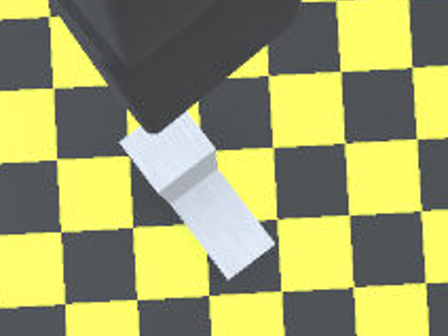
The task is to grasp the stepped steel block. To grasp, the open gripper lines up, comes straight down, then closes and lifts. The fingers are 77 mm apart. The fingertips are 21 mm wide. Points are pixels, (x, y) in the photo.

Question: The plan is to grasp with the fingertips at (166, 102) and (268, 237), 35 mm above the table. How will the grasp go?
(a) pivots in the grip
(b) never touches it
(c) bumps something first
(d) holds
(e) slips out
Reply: d
